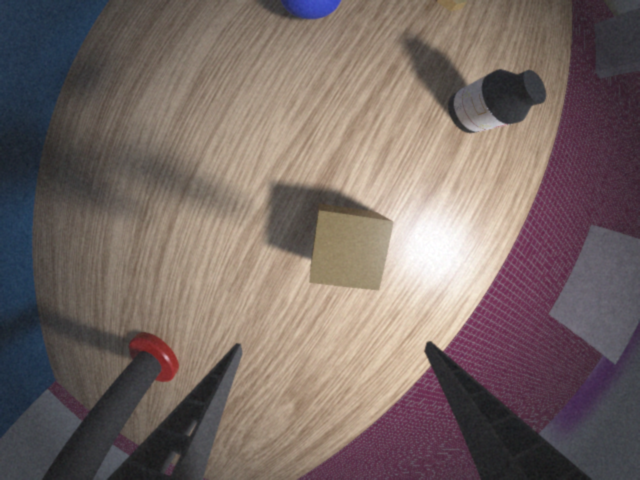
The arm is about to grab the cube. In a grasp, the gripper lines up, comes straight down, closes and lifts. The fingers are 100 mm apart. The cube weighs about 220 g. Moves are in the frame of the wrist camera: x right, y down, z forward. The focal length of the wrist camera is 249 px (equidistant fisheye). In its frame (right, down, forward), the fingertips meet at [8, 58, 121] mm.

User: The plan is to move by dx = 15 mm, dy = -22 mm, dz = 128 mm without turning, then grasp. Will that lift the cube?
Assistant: No

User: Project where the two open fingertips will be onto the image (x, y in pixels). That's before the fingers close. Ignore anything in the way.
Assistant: [293, 276] and [391, 276]
